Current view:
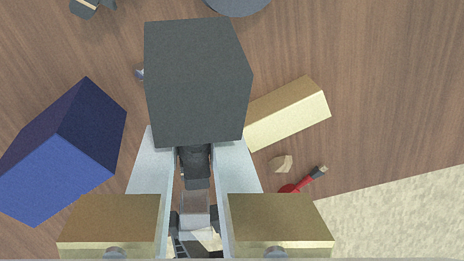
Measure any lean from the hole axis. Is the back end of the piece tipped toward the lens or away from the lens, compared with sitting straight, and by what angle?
Toward the lens, 10.8°

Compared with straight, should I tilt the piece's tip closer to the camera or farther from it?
Closer to the camera.

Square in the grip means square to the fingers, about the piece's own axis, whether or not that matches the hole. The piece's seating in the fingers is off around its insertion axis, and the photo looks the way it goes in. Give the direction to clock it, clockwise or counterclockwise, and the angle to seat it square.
clockwise, 6.3°

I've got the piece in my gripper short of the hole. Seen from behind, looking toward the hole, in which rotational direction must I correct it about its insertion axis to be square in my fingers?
Clockwise

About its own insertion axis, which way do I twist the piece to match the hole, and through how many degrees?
Clockwise, through 6.3 degrees.

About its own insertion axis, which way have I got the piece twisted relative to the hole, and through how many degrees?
Counterclockwise, through 6.3 degrees.

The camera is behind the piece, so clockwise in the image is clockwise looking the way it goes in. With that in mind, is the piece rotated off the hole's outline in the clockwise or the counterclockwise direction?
It's rotated off in the counterclockwise direction.
